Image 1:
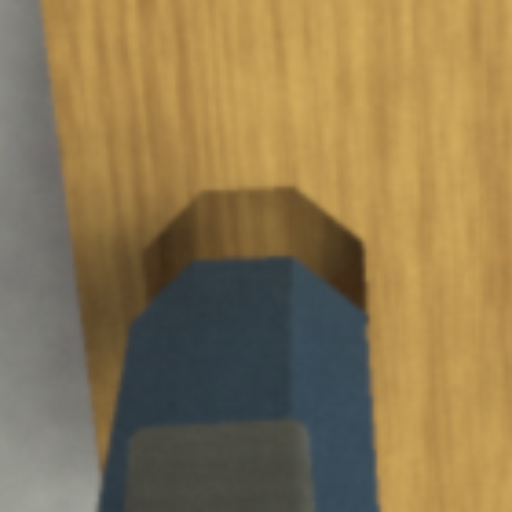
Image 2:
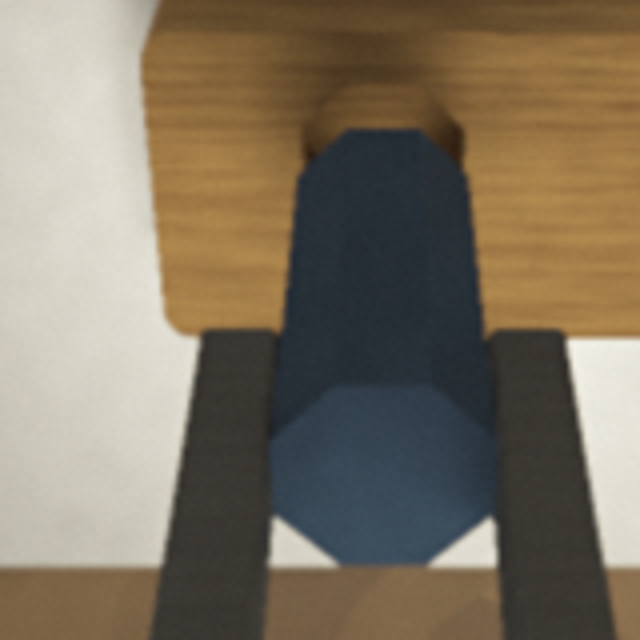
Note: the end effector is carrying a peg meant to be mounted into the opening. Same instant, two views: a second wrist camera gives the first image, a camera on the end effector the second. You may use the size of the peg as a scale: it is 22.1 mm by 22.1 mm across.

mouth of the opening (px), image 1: (255, 287)
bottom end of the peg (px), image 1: (250, 361)
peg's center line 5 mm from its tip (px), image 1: (249, 390)
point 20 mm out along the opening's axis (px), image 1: (250, 397)
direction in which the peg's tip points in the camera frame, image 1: [0.09, -0.37, 0.92]
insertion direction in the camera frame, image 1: [0.09, -0.37, 0.92]
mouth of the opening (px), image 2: (383, 162)
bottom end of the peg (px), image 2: (382, 208)
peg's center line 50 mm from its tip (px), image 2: (383, 428)
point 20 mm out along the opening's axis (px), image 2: (382, 230)
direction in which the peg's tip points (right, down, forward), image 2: [-0.01, -0.58, 0.82]
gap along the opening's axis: 14.0 mm
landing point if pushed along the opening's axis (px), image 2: (382, 161)
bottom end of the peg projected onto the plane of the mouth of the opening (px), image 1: (254, 287)
